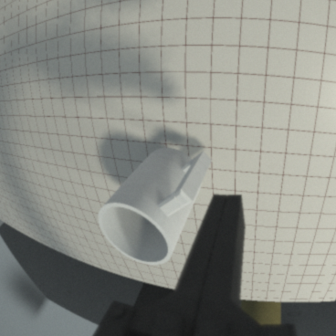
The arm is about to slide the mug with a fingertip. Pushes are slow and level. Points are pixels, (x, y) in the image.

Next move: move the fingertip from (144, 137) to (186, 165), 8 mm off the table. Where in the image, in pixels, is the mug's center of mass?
(161, 195)

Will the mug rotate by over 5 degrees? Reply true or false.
true
